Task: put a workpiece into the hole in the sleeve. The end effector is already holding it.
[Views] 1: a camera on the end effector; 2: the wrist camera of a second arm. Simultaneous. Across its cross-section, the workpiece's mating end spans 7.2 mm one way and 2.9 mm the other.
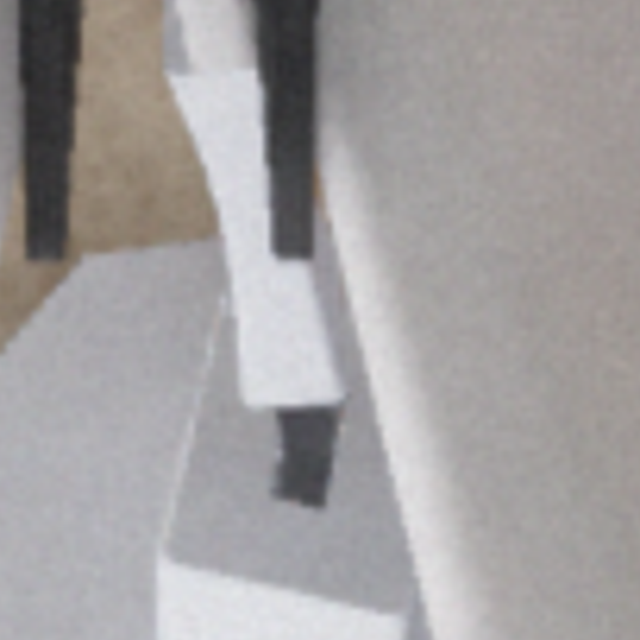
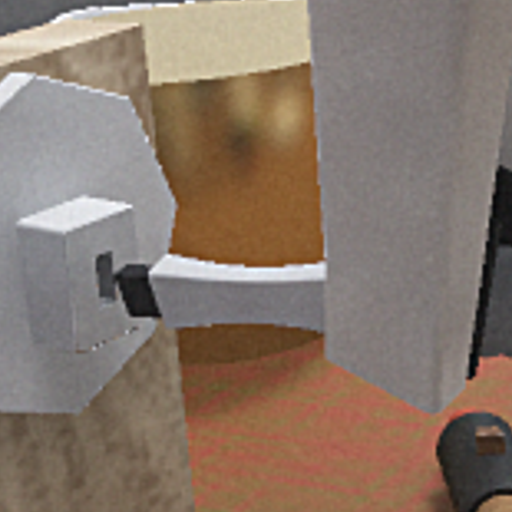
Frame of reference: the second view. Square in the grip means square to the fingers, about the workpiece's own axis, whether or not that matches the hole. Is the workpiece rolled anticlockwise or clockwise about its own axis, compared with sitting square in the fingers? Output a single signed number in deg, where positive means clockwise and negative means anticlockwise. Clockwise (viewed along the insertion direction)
0
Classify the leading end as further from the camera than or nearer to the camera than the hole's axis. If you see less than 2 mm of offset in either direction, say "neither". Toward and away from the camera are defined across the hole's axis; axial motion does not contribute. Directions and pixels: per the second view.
neither
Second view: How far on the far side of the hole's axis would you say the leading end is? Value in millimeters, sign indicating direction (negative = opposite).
+1
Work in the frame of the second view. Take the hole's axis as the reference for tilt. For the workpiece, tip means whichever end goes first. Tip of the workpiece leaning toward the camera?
Yes
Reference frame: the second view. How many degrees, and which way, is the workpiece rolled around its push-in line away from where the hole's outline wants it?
14° counterclockwise.
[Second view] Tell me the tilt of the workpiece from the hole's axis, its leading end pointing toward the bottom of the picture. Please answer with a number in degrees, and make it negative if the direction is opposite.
+8
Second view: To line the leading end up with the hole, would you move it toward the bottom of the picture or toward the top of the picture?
up
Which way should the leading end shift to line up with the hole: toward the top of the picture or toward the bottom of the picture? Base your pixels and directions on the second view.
up
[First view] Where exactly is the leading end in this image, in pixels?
(304, 389)
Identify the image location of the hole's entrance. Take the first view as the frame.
(308, 443)
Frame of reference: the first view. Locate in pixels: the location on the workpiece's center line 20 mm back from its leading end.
(267, 206)
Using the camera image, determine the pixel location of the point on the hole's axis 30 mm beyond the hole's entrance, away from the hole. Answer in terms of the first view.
(331, 132)
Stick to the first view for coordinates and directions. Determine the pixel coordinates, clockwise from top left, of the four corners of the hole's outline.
(293, 380), (346, 392), (324, 508), (269, 496)
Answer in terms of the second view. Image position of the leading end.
(126, 290)
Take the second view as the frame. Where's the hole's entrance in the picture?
(106, 279)
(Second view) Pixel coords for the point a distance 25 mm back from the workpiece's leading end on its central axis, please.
(266, 295)
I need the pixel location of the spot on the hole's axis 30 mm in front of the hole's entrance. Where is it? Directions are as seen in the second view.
(260, 311)
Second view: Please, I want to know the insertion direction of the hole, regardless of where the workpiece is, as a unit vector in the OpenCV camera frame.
[-0.74, -0.21, 0.64]
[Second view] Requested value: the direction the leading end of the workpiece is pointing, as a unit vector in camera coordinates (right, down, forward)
[-0.80, -0.08, 0.59]
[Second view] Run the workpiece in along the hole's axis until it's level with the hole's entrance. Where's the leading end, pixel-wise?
(110, 287)
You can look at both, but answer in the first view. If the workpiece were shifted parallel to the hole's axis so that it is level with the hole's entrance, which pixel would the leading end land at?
(302, 418)
